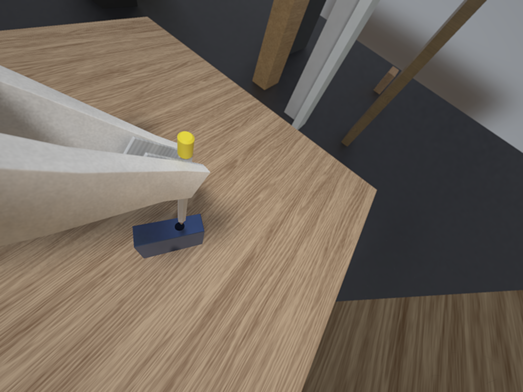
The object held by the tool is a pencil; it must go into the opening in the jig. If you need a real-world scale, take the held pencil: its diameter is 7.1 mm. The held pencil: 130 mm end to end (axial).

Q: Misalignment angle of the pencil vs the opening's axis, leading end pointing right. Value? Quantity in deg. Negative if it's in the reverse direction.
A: -2
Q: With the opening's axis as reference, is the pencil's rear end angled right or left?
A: right
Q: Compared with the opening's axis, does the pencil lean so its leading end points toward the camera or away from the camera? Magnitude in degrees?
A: away, 5 deg
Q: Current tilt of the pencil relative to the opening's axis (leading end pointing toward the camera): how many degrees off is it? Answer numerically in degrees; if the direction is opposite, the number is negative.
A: -5
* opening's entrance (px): (179, 226)
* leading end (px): (181, 224)
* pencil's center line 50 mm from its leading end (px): (182, 205)
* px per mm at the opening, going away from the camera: 1.0
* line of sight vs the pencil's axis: 17 deg
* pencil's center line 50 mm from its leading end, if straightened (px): (178, 200)
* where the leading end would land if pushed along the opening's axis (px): (181, 224)
